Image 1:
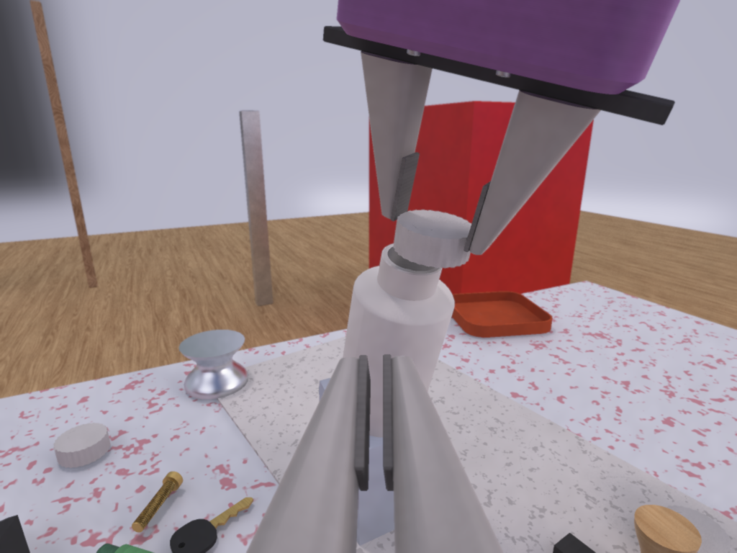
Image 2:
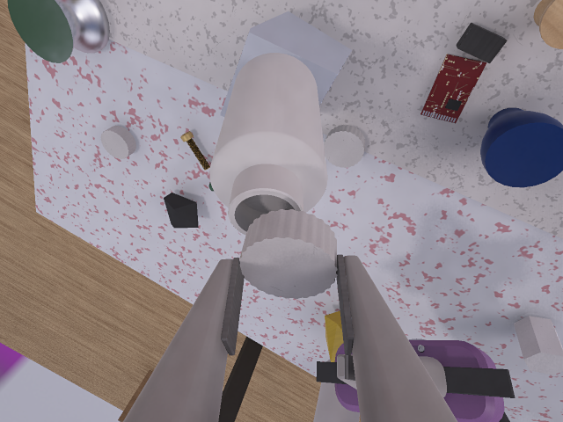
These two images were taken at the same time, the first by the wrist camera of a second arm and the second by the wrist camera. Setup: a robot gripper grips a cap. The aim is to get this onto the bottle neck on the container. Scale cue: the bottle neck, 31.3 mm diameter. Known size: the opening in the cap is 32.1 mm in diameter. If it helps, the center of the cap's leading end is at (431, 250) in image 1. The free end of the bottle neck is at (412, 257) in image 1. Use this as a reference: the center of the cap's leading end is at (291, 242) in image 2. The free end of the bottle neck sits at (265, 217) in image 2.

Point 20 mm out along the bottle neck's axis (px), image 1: (420, 221)
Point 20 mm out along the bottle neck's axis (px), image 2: (262, 257)
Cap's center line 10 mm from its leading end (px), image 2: (288, 262)
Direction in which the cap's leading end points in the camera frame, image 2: [0.12, -0.65, 0.75]
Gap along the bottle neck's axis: 10.1 mm
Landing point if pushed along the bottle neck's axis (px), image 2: (291, 223)
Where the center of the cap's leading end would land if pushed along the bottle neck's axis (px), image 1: (426, 268)
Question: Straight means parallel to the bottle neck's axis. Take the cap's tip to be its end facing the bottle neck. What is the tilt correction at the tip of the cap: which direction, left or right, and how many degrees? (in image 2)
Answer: Left, 5°
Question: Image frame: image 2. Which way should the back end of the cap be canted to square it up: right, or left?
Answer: It should be canted right.
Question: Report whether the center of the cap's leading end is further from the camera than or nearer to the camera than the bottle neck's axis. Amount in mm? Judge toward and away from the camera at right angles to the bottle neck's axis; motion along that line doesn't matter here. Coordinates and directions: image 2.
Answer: Further, 3.2 mm
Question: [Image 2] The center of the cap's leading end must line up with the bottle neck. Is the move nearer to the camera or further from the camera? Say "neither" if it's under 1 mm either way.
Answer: Nearer
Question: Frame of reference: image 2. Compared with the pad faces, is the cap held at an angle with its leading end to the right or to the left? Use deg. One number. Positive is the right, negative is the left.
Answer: 5
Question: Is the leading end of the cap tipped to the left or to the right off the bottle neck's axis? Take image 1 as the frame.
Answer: Right
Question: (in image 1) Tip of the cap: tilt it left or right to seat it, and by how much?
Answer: Left by 3°
